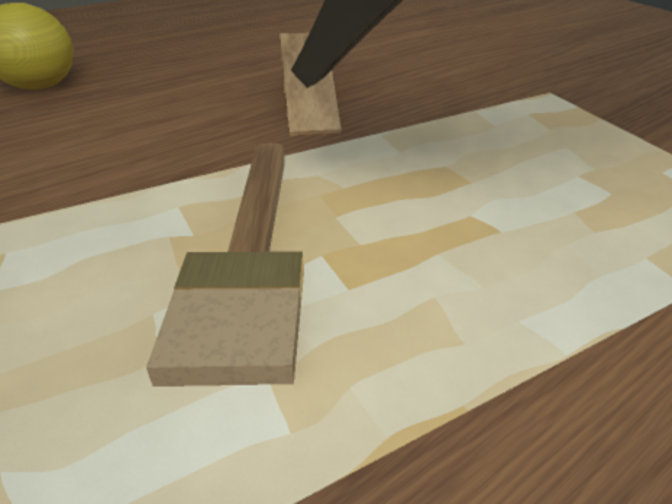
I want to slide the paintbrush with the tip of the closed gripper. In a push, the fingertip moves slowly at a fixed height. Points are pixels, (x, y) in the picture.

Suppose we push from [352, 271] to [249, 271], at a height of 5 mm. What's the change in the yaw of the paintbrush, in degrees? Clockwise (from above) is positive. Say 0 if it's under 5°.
15
